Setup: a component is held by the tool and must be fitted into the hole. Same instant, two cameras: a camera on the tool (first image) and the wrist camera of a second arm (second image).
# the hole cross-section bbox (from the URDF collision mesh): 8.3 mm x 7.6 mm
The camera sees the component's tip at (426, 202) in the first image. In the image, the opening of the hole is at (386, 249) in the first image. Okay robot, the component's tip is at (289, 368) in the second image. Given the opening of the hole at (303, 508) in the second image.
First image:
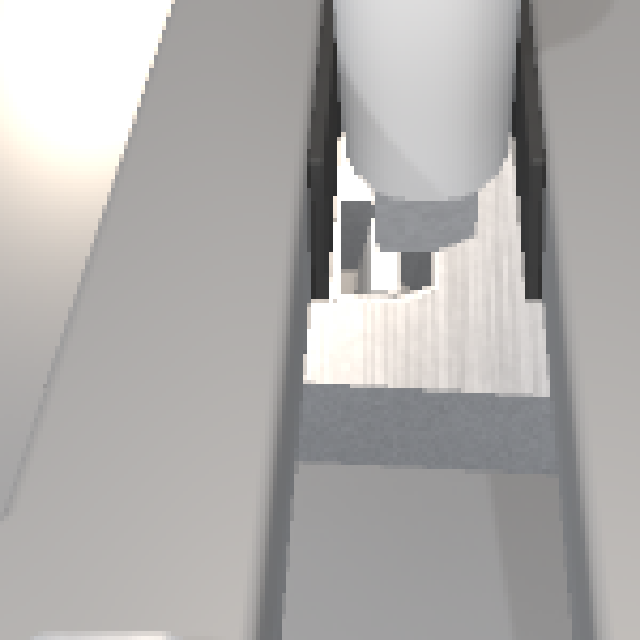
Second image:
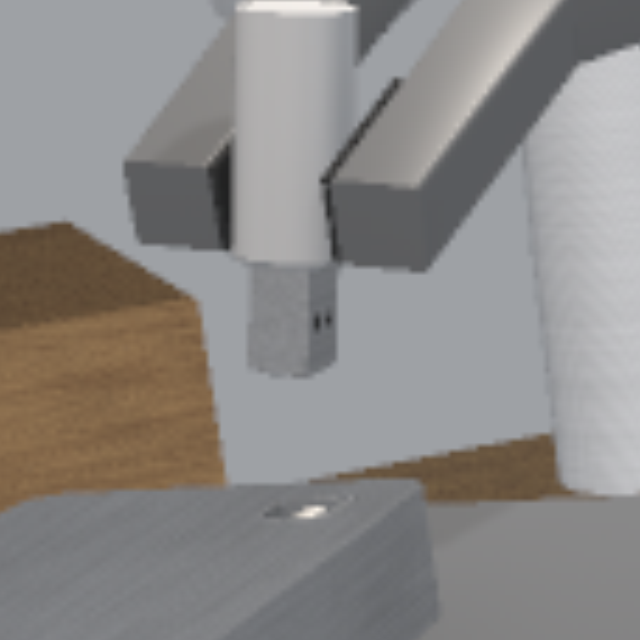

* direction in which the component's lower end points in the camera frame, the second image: [-0.04, 0.97, 0.23]
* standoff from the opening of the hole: 15 mm
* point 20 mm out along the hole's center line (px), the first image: (425, 116)
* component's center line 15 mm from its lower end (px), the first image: (426, 96)
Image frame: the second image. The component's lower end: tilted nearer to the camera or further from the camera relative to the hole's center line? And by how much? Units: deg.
2° further
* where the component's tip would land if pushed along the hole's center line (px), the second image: (309, 499)
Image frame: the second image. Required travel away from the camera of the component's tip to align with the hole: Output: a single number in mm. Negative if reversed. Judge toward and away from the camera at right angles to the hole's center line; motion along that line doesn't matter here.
-4
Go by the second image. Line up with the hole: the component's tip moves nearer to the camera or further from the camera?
nearer
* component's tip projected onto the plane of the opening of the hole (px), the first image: (397, 294)
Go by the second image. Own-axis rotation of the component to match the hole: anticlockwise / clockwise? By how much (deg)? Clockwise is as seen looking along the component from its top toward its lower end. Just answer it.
1° anticlockwise
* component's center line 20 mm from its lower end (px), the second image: (293, 183)
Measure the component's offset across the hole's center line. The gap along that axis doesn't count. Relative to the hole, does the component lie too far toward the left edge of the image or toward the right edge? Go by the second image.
It lies too far toward the right edge.
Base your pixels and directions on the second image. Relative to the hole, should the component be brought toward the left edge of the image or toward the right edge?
It should be brought toward the left edge.
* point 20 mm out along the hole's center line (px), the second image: (276, 326)
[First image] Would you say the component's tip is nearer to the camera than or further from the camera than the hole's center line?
nearer
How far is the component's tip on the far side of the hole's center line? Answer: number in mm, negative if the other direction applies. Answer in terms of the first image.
-3
